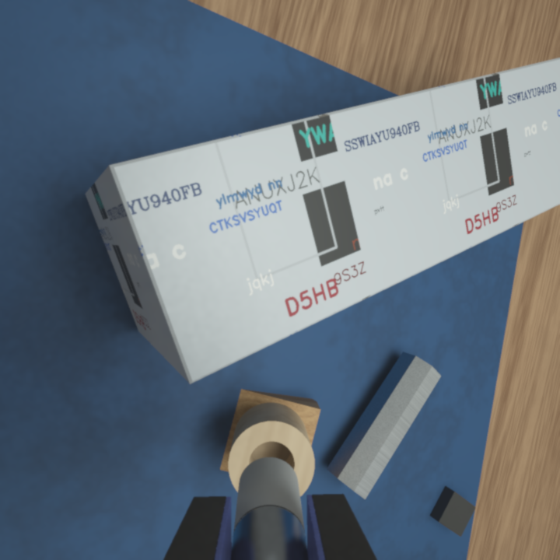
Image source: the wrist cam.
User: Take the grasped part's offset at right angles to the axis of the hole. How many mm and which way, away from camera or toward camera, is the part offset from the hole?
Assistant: 8.5 mm toward the camera.

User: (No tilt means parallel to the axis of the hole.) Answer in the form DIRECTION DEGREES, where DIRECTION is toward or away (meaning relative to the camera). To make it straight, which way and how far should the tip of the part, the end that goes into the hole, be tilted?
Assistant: away 8

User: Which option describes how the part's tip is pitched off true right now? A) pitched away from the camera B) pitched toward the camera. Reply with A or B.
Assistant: B

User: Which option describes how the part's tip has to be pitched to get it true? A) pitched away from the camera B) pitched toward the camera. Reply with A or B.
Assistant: A

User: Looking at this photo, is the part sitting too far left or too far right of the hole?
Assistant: It's sitting too far left.

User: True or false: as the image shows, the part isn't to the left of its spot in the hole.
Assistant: False
